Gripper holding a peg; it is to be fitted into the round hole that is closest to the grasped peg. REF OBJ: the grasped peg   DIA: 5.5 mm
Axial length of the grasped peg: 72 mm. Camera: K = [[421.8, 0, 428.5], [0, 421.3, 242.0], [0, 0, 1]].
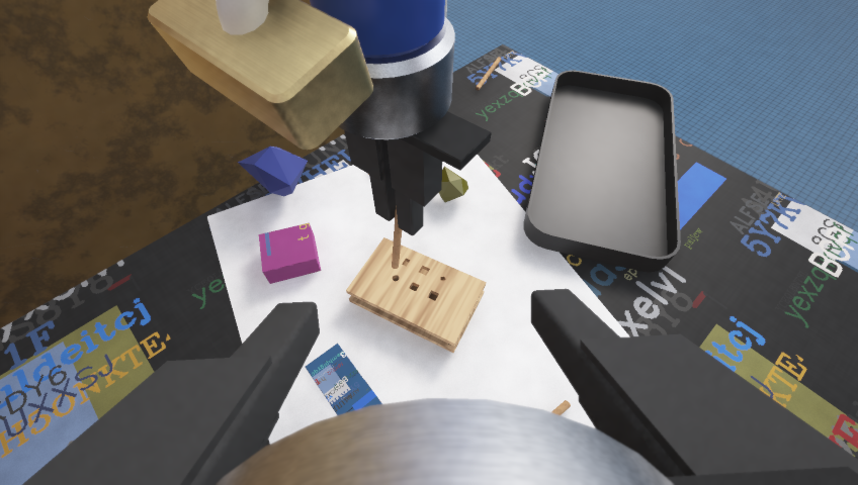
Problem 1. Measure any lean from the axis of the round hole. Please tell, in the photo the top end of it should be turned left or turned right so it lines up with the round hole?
left
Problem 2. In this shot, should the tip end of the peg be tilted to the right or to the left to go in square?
It should be tilted to the right.
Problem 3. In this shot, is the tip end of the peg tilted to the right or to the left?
It's tilted to the left.
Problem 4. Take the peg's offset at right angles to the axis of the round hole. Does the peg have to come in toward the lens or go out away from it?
out
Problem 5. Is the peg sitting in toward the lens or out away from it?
in
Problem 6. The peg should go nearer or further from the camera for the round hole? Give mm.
Further, 3.3 mm.
